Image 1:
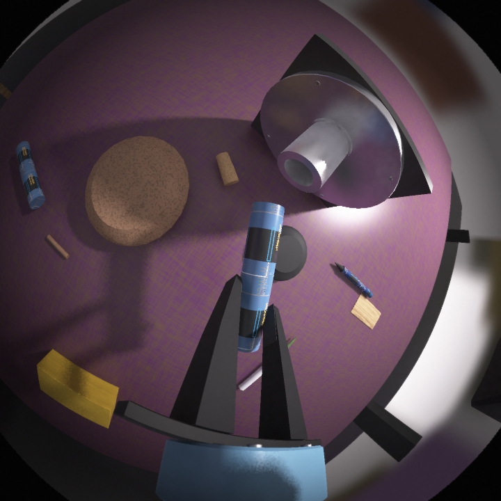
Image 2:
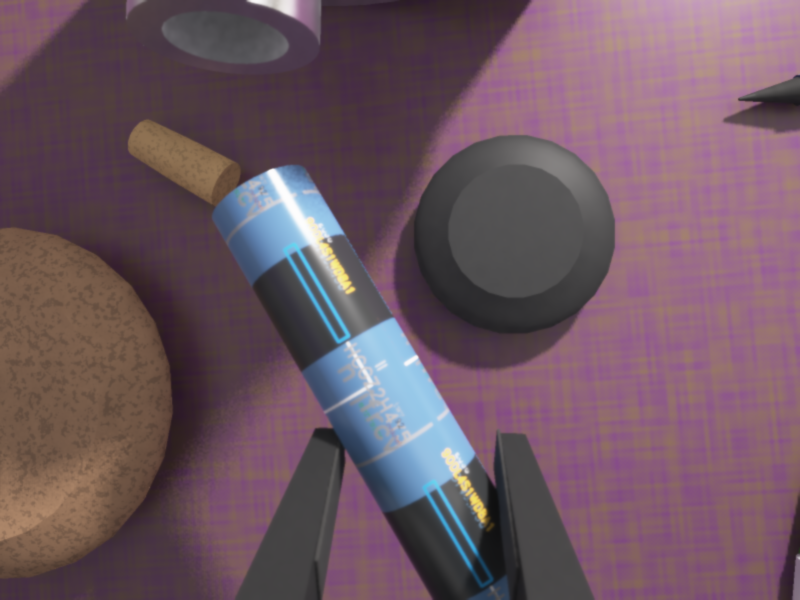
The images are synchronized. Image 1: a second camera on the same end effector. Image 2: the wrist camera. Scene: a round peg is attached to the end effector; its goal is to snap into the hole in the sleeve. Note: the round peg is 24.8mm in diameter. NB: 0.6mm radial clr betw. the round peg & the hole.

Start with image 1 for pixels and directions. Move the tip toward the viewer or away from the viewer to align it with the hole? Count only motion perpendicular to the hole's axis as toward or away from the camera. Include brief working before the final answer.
Image 1: tip at (268, 206), hole at (298, 172)
Image 2: tip at (260, 195), hole at (226, 39)
Let g be the gap along the axis, d the offset away from image 1's camera, and s the offset to the right in image 1
s ≈ 0.4 mm
In image 1 it looks 34.0 mm out along the axis: 0.82 g + 0.57 d = 34.0
In image 2 it looks 8.6 mm across the axis (right is positive): 0.53 d + 0.85 s = 8.6
Solving: g = 30.6 mm, d = 15.6 mm
=> toward
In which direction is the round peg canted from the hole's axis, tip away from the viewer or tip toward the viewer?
toward
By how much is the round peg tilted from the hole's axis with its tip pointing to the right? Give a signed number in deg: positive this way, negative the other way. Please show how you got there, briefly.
Tip at (268, 206)
50 mm back along its center line: (257, 271)
If it were straight, that would be at (224, 256)
The difference has a component of 36.0 px to the right
At about 1.36 px/mm, that's 36.0 / 1.36 = 26.5 mm
Its tail end leans asin(26.5 / 50) = 32° that way, so its tip points to the left
=> -32
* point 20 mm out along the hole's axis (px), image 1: (282, 189)
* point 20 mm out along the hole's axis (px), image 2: (224, 132)
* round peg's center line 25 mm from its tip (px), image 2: (313, 285)
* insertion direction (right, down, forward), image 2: [0.02, -1.00, 0.02]
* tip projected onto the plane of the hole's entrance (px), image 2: (263, 67)
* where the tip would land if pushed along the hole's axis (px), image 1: (291, 181)
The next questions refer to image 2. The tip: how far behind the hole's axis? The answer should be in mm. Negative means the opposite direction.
+13.3
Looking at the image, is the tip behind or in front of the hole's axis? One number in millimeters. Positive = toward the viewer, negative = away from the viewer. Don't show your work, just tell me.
-13.3
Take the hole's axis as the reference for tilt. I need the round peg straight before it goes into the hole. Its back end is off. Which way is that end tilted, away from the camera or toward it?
Toward the camera.
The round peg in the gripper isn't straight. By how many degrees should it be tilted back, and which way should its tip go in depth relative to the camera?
13°, tip toward the camera
